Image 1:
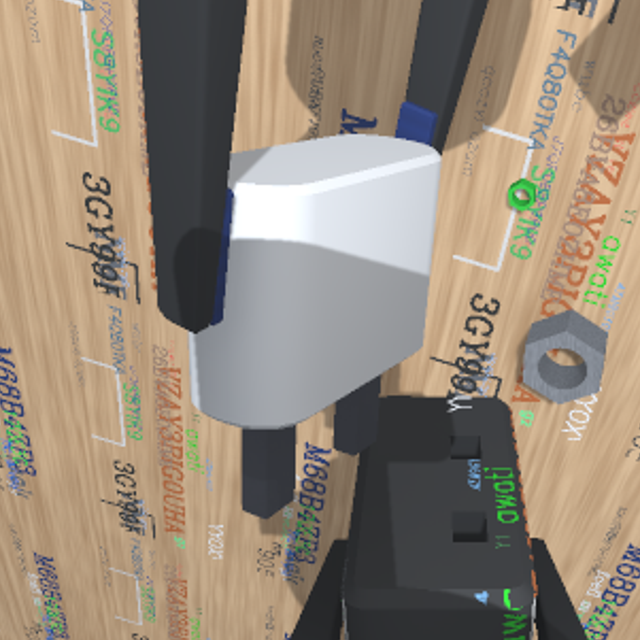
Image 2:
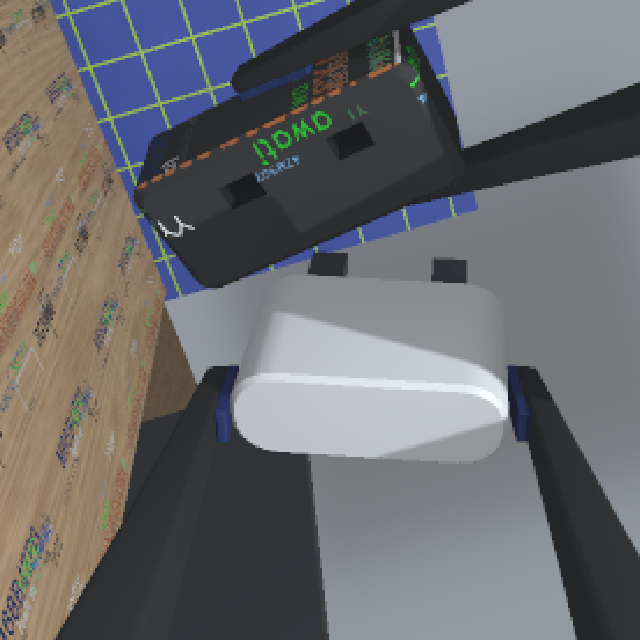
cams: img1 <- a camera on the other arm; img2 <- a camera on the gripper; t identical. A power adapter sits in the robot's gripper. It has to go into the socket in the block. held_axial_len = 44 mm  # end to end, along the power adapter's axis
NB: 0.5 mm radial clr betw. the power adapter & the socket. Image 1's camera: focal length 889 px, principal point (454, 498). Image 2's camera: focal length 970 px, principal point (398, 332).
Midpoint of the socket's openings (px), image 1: (467, 484)
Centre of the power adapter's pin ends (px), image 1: (314, 475)
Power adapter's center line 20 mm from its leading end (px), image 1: (319, 345)
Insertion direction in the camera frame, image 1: [-0.01, 0.82, 0.57]
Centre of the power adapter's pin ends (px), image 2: (390, 263)
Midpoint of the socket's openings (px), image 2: (295, 166)
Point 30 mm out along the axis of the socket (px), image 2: (287, 267)
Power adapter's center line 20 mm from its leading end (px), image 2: (381, 327)
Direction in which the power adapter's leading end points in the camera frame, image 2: [0.07, -0.60, 0.80]
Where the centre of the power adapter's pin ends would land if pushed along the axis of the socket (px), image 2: (389, 242)
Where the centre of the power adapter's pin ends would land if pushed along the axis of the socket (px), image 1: (318, 512)
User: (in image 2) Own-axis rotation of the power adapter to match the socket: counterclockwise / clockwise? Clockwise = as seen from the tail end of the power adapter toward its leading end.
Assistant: Counterclockwise
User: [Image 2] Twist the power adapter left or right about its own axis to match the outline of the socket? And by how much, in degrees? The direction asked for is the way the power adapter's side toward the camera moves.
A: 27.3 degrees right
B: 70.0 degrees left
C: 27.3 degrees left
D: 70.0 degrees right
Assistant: C
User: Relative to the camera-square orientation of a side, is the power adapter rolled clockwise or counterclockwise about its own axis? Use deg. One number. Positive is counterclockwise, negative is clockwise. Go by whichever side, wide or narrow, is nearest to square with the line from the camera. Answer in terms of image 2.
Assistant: +5.8
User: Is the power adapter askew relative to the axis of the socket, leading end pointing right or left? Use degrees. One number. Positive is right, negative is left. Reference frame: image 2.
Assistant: +6.3
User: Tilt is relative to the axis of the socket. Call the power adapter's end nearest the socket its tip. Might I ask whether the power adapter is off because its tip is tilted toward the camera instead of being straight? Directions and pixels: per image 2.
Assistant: No
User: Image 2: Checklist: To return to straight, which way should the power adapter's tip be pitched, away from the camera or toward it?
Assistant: The tip should be pitched 3.3° toward the camera.
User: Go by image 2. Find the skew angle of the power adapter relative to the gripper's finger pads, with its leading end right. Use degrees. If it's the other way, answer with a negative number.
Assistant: +5.2
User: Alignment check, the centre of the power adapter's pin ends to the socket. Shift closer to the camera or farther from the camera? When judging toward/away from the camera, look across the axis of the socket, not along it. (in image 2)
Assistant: Closer
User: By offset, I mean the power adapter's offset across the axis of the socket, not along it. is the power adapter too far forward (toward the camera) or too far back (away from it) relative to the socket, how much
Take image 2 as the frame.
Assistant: too far back, 16.1 mm
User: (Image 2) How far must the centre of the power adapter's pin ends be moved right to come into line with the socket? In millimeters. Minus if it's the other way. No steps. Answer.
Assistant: -17.3
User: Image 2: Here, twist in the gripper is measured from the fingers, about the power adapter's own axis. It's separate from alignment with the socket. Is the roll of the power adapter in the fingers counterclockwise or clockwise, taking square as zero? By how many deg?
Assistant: 0.1 degrees clockwise
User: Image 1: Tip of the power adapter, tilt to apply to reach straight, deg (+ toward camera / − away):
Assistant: -3.7°
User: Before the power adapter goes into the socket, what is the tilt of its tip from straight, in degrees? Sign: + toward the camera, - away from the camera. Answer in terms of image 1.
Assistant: +3.7°
